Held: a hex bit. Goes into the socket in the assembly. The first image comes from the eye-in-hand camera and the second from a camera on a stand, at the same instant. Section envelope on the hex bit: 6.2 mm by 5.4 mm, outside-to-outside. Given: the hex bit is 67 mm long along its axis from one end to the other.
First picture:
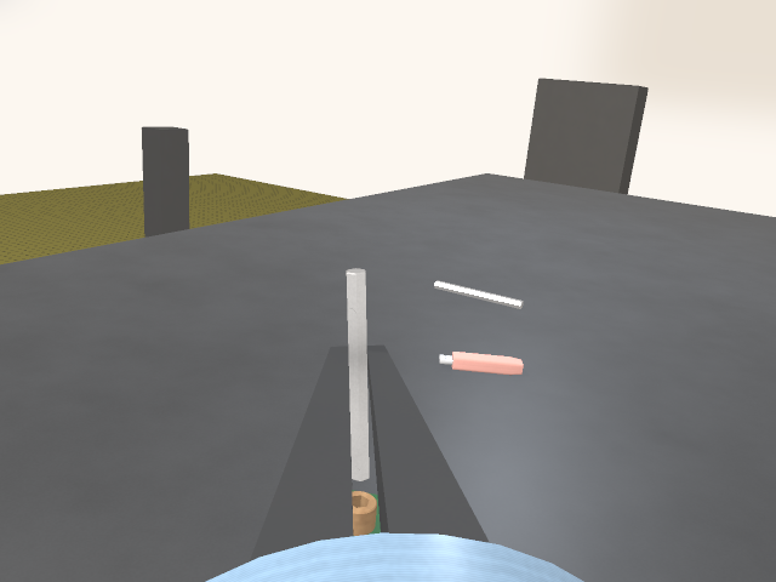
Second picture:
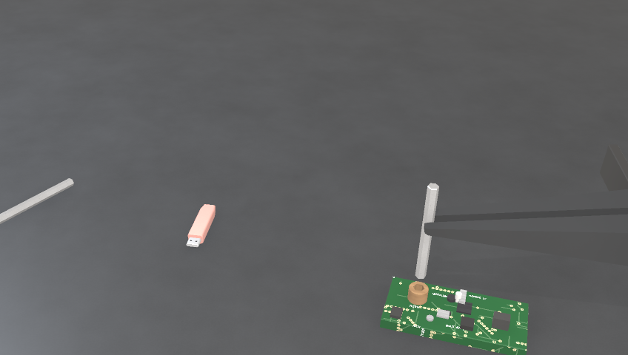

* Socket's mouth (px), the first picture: [358, 501]
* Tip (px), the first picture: [360, 476]
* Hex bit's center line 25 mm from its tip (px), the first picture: [358, 404]
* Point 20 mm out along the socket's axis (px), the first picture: [363, 446]
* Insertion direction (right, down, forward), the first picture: [-0.08, 0.95, 0.30]
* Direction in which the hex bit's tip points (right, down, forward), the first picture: [0.01, 0.95, 0.30]
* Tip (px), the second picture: [420, 276]
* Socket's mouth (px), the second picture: [418, 287]
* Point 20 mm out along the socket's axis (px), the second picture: [422, 261]
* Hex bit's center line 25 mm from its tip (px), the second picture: [424, 244]
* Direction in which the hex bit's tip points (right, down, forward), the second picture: [-0.01, 0.80, 0.61]
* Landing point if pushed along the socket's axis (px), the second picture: [418, 287]
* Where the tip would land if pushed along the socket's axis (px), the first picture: [358, 501]
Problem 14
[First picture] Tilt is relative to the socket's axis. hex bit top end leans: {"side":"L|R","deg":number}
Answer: {"side":"L","deg":5}
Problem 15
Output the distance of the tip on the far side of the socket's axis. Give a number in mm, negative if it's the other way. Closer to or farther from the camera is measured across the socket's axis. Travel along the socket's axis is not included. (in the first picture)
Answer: 0
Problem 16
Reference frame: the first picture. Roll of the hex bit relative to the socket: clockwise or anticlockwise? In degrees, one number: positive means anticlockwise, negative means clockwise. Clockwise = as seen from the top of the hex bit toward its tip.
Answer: 14
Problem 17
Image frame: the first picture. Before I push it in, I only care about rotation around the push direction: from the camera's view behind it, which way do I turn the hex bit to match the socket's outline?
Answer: Clockwise
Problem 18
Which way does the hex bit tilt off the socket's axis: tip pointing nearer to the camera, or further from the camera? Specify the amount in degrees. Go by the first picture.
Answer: 0 degrees
